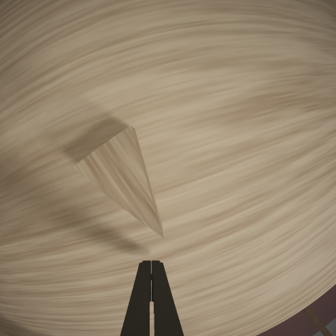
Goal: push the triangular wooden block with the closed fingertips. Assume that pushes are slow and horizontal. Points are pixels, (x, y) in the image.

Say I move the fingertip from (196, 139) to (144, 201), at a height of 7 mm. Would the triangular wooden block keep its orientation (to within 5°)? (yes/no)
no
